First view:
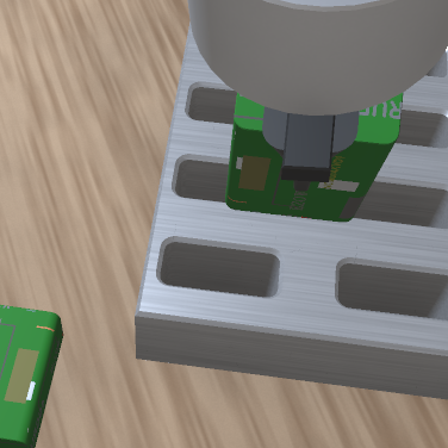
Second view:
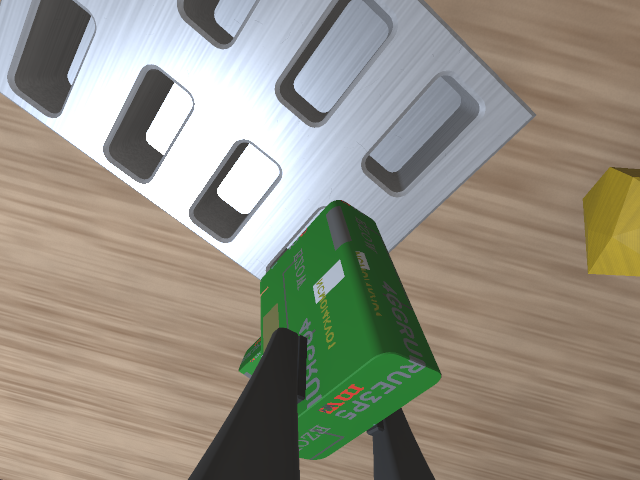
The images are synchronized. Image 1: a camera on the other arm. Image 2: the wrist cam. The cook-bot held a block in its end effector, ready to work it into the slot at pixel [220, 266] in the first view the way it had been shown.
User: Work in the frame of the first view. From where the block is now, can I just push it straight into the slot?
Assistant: Not yet. Swing the block's tail end 19 degrees farther from the camera, pivoting on its leading end. Move the block 21.5 mm left and 9.5 mm closer to the camera. Then push it straight in.
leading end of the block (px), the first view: [291, 189]
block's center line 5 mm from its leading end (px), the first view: [293, 183]
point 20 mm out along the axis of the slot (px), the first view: [225, 236]
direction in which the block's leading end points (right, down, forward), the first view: [0.04, 0.16, 0.99]
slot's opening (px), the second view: [311, 254]
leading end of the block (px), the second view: [316, 255]
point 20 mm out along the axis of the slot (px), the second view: [305, 275]
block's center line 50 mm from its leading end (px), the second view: [339, 376]
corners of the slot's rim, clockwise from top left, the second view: [325, 205], [361, 234], [299, 297], [265, 272]
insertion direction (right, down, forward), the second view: [0.11, -0.44, 0.89]
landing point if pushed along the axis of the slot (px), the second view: [326, 213]
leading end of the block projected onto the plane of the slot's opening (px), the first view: [274, 257]

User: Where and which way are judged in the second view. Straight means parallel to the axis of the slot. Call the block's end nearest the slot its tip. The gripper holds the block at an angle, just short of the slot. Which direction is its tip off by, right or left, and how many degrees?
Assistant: Left, 17 degrees

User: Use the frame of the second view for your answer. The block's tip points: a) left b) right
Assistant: a
